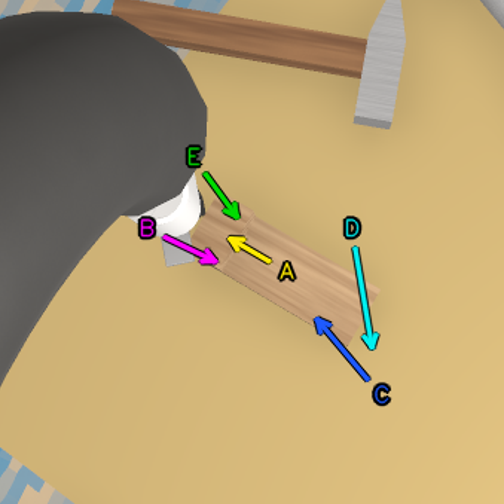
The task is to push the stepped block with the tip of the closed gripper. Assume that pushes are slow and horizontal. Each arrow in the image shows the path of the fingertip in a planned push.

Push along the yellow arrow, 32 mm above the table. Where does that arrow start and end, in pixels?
From (269, 261) to (230, 238)

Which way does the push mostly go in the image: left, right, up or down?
left

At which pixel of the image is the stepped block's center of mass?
(268, 261)

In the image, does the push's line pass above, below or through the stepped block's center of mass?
Through it

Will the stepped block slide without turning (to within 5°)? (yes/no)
yes
